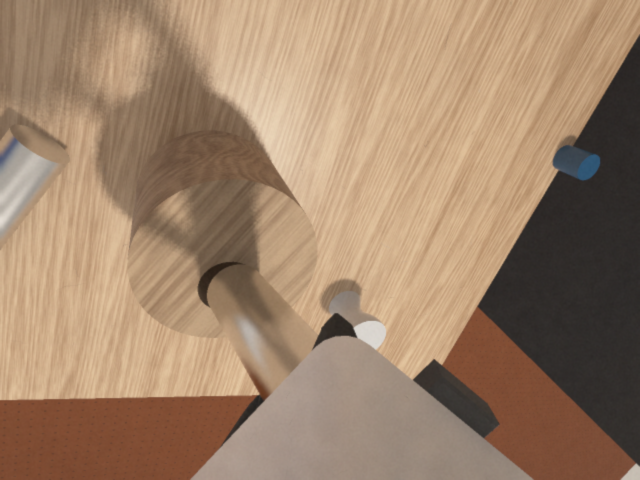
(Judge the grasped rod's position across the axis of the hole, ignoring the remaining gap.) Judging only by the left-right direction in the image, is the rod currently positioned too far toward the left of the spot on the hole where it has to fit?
No

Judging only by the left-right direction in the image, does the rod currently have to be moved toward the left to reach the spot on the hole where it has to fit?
Yes

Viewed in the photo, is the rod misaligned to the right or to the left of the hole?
Right

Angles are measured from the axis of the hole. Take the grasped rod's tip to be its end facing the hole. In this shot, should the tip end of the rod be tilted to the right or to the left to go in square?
It should be tilted to the right.

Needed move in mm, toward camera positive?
-2.0 mm

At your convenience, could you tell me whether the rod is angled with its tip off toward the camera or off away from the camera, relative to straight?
Away
